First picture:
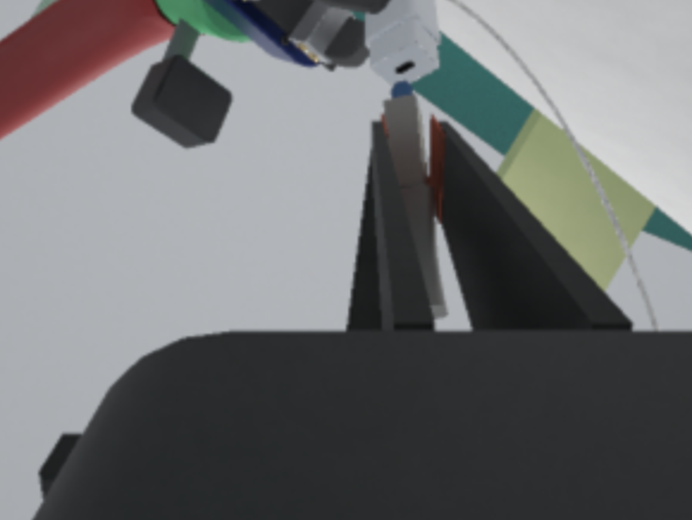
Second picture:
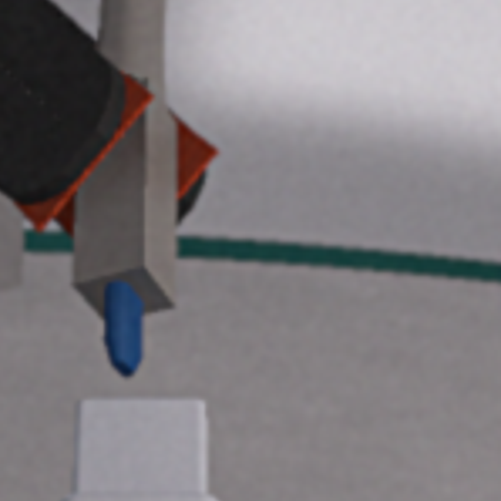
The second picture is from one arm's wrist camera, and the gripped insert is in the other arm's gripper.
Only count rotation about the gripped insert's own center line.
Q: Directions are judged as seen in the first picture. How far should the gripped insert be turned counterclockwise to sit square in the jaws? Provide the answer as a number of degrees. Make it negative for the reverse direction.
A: -16
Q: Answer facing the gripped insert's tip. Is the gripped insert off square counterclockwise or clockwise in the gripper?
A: clockwise
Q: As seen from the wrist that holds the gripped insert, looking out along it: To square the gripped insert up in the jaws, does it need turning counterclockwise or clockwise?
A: clockwise
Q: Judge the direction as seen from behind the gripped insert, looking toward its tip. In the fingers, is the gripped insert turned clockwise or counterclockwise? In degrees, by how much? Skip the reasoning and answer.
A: counterclockwise, 16°
